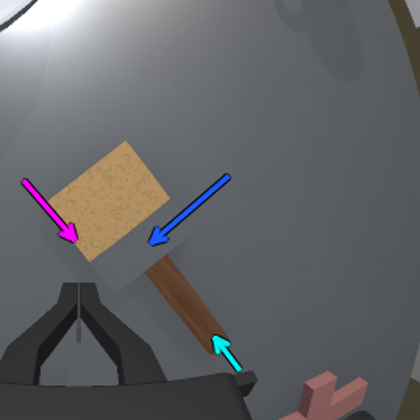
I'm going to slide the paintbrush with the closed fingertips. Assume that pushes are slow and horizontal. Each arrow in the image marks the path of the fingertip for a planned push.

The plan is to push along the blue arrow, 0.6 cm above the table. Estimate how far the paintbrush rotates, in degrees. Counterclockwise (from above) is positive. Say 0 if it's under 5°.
0
